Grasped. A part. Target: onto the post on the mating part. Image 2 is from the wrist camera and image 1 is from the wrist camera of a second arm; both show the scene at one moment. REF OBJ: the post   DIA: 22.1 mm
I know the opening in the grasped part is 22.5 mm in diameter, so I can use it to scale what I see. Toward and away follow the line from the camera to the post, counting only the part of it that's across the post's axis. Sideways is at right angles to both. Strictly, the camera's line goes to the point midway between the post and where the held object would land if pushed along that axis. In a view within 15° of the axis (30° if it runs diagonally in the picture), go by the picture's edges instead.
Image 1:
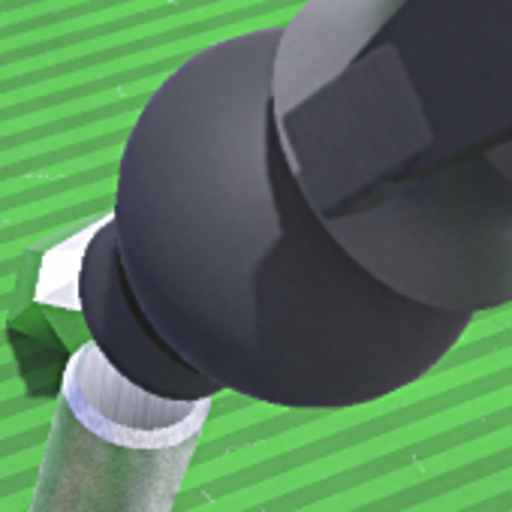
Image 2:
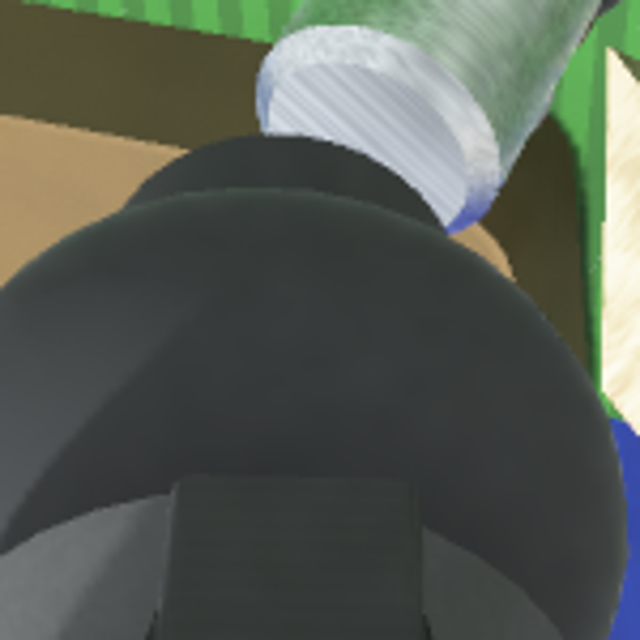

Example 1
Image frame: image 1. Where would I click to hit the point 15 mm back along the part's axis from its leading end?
[229, 264]
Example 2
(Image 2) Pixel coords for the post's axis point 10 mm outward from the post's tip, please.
[318, 236]
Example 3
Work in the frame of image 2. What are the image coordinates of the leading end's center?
[280, 297]
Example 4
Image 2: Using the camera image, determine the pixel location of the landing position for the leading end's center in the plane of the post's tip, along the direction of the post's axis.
[366, 152]
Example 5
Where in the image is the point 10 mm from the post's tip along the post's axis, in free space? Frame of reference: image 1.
[152, 339]
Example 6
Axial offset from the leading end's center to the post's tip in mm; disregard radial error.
17.1 mm
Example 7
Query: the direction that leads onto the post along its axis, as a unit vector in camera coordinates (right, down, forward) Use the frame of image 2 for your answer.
[0.40, -0.80, 0.45]
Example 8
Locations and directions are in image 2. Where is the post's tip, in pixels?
[367, 153]
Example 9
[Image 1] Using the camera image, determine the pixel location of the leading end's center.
[162, 306]
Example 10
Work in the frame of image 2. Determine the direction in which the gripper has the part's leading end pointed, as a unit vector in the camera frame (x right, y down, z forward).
[0.01, -0.71, 0.70]
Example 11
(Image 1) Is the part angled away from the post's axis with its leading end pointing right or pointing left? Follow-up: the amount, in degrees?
26° left
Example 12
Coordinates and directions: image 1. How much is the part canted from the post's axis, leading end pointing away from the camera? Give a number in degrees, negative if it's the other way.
7
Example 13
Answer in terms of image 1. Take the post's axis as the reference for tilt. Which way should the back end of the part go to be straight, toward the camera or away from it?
Away from the camera, by 7°.
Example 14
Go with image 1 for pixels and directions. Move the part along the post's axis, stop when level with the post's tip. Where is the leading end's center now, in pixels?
[139, 380]
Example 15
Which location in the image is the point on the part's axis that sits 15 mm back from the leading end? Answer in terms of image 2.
[273, 412]
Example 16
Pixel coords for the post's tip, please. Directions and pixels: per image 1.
[139, 381]
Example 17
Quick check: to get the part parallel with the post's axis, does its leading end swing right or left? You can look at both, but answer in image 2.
Right
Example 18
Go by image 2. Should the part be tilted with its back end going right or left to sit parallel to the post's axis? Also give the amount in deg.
15° left
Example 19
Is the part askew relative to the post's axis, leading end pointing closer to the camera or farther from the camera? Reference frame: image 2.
Farther
